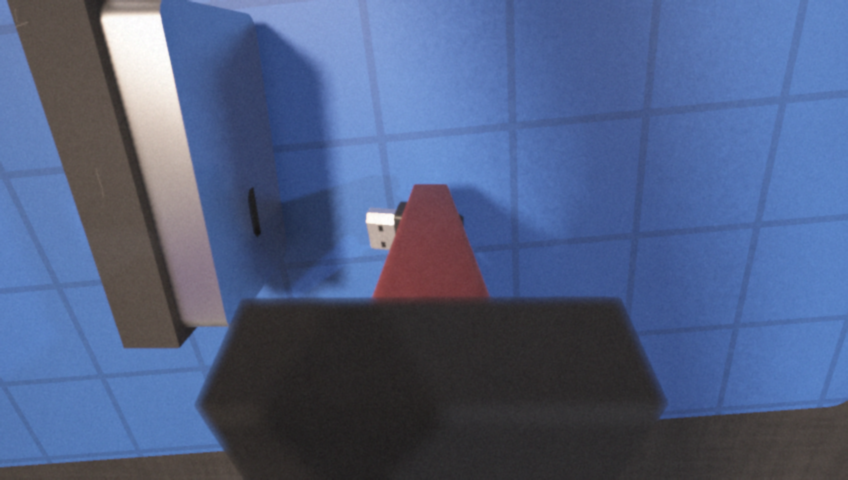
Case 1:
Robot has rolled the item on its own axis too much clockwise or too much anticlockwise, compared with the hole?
anticlockwise

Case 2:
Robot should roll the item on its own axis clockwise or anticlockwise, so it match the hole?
clockwise

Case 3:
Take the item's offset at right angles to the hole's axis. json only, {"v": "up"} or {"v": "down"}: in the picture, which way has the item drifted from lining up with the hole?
{"v": "down"}

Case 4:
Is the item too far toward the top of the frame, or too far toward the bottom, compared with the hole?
Too far toward the bottom

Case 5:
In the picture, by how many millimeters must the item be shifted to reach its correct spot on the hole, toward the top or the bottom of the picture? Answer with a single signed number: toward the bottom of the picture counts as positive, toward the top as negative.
-5.2 mm

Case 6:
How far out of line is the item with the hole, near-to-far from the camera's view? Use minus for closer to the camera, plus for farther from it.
+4.3 mm

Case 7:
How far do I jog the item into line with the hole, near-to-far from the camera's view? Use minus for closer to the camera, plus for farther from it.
-4.3 mm

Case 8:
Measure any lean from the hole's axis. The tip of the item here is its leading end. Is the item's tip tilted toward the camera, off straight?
No.

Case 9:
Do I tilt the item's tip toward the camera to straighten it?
Yes.

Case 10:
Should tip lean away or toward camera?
toward

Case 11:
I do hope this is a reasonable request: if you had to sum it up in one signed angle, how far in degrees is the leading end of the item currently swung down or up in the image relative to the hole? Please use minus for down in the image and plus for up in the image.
+4°

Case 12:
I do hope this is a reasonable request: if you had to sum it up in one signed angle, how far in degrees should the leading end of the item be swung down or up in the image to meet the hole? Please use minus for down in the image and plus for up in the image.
-4°
